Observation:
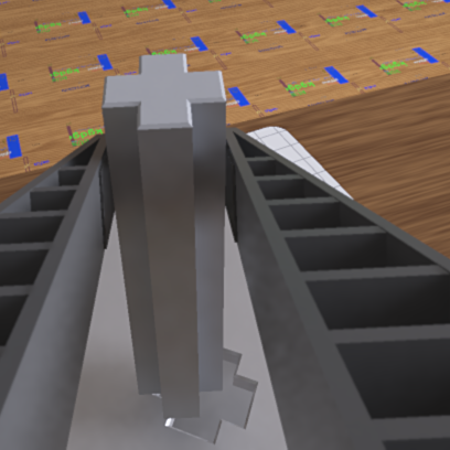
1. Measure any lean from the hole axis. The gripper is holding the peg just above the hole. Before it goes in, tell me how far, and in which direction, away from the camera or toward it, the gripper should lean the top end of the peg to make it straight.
2 degrees, away from the camera
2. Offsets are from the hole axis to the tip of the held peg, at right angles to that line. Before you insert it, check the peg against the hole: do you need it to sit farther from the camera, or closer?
Farther
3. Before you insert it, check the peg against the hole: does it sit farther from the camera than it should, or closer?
Closer
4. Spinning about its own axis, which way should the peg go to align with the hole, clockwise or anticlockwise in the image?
It should go clockwise.
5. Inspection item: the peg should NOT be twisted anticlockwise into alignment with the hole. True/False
True
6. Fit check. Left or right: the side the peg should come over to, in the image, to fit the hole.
Right
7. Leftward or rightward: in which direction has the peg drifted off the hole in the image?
Leftward
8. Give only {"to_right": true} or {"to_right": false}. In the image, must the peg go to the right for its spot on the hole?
{"to_right": true}
